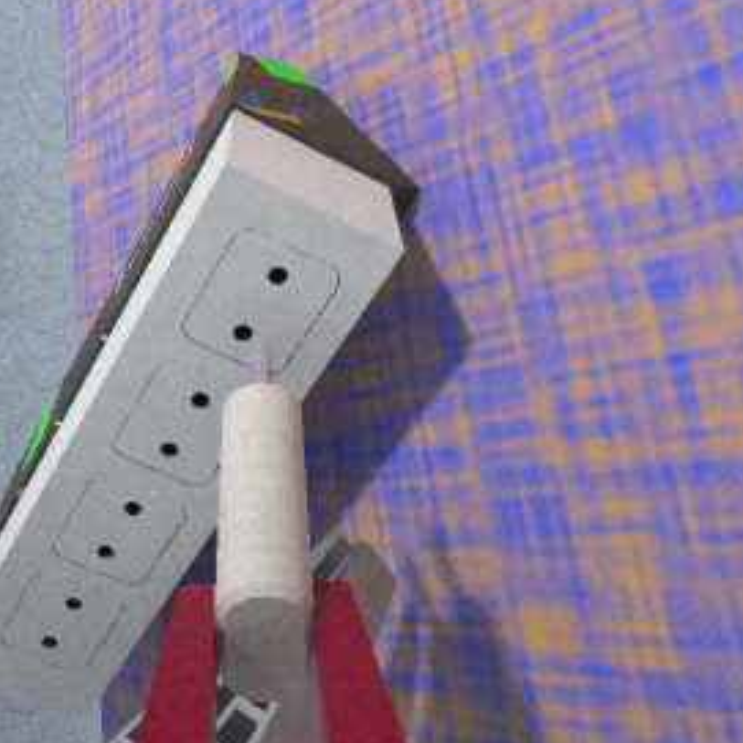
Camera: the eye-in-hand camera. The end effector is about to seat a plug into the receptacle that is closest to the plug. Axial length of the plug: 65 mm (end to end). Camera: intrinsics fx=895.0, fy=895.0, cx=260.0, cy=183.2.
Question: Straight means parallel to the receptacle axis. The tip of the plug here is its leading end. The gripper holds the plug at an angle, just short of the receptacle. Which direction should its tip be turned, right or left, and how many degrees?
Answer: Right, 2 degrees
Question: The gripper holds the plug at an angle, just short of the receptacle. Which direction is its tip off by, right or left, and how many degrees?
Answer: Left, 2 degrees
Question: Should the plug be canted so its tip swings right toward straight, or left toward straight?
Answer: Right
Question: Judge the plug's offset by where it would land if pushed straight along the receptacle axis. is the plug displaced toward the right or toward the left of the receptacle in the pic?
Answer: toward the right
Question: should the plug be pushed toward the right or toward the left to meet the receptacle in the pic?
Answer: toward the left
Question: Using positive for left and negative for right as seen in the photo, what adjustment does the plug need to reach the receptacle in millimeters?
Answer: +1 mm
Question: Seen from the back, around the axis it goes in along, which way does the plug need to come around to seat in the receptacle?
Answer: Clockwise
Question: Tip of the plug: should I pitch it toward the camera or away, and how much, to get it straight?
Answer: Away, 6°
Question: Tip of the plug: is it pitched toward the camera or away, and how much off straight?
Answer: Toward, 6°
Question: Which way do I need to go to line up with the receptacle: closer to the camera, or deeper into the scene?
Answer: Closer to the camera.
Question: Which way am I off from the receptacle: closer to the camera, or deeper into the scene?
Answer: Deeper into the scene.
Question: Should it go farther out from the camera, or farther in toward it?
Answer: Farther in toward the camera, 4 mm.
